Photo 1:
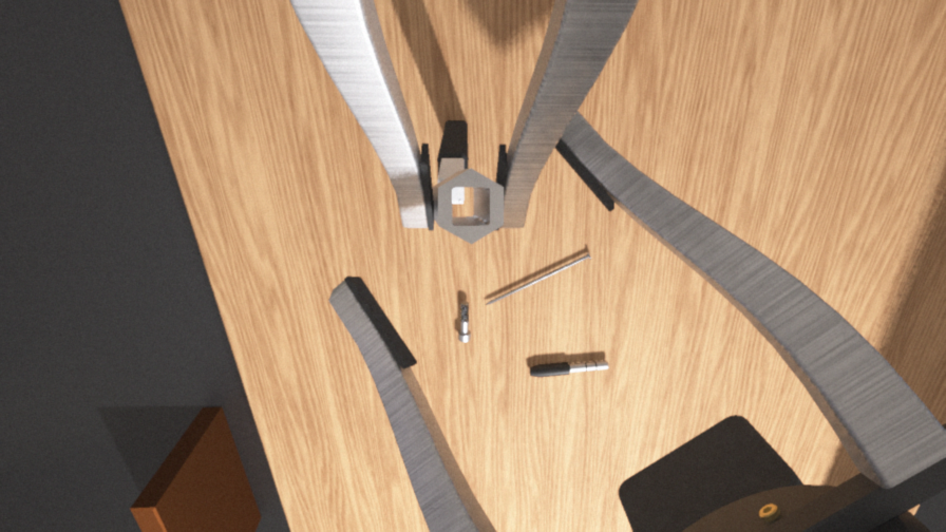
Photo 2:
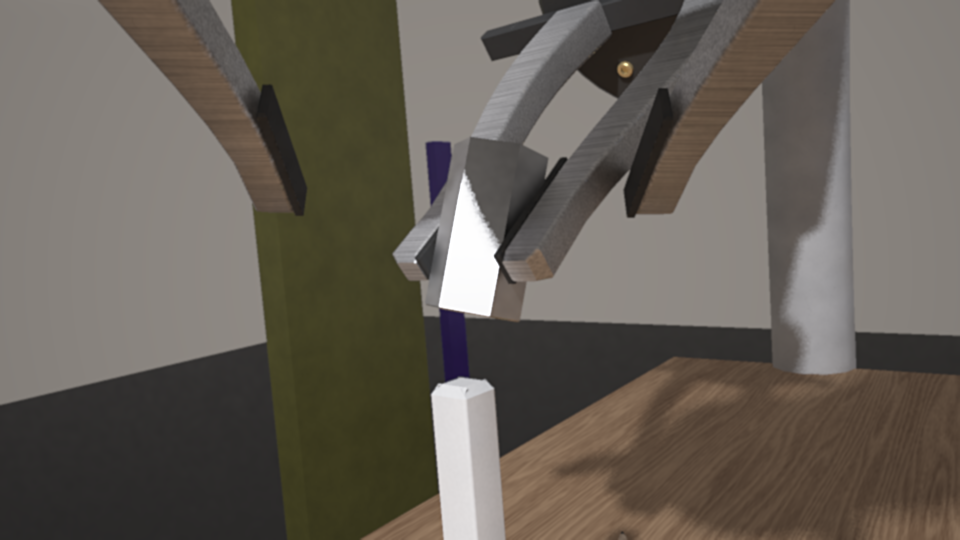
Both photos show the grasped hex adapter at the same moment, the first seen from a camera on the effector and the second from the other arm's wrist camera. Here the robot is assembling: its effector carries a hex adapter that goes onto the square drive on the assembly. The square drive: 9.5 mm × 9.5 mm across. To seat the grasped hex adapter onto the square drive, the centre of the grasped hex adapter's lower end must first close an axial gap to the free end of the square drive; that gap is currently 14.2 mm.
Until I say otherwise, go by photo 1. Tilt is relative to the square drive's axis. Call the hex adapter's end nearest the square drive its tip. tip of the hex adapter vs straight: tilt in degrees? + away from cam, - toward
+16°
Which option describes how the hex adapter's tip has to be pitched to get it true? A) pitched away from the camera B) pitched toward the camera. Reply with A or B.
B
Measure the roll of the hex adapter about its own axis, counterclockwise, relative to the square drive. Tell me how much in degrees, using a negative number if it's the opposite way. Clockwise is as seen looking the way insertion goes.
1
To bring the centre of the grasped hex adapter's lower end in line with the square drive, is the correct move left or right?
Left
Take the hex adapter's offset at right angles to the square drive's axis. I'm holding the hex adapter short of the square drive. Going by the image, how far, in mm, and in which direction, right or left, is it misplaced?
3 mm, right
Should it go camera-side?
No.
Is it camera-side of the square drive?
Yes.
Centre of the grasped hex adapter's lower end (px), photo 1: (458, 201)
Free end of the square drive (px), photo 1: (450, 192)
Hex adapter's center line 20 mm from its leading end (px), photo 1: (465, 204)
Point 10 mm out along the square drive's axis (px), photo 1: (449, 201)
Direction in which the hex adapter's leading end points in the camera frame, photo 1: [-0.13, -0.17, 0.98]
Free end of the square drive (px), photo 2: (462, 382)
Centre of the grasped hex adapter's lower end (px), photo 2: (471, 313)
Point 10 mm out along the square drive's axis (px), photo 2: (458, 334)
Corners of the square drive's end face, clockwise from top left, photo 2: (435, 385), (460, 376), (488, 379), (463, 389)
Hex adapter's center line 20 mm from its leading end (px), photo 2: (489, 216)
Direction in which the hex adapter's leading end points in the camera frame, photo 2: [-0.18, 0.98, -0.05]
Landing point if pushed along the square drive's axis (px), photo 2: (477, 382)
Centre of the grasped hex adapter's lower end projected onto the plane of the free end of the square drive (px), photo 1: (459, 189)
